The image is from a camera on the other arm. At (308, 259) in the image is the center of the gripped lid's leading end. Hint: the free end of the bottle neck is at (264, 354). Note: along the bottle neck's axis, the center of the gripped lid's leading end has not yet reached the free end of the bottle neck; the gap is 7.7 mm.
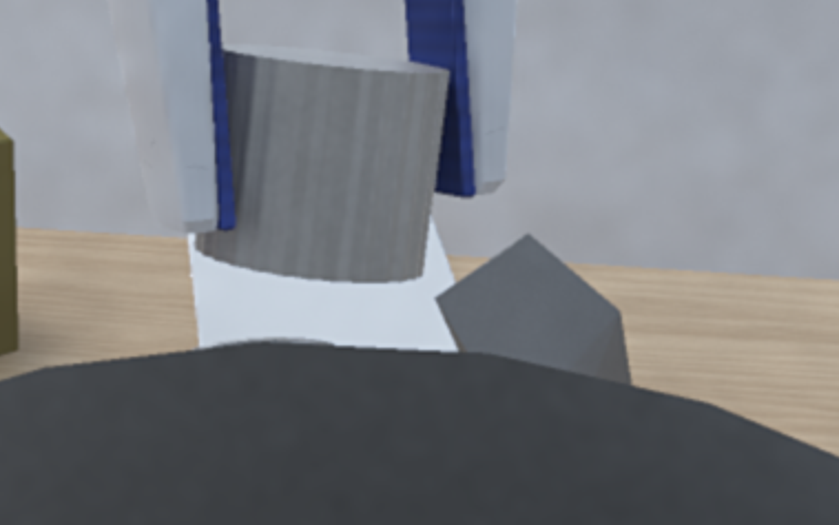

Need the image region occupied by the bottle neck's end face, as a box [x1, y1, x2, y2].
[180, 336, 349, 373]
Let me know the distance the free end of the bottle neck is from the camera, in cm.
16.2 cm
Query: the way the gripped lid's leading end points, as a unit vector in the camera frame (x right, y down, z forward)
[-0.10, 0.99, 0.14]
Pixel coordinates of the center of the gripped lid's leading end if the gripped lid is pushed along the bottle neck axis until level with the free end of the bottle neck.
(311, 347)
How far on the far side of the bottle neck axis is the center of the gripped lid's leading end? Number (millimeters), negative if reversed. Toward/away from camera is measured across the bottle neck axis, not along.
+2.1
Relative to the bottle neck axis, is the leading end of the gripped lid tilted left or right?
left
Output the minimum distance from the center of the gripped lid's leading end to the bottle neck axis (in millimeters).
4.5
